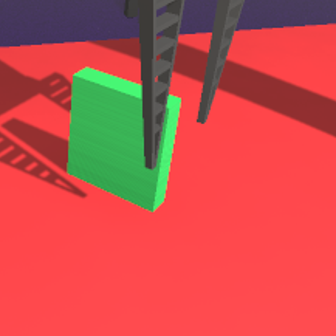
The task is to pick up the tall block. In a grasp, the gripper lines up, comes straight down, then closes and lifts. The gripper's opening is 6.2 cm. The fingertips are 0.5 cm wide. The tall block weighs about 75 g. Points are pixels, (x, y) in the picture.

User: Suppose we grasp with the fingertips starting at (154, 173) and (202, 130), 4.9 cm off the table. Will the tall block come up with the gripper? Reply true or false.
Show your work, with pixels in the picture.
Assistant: Way in: clear.
Between the pads: nothing. They close 0.6 cm to the side of it.
Answer: false
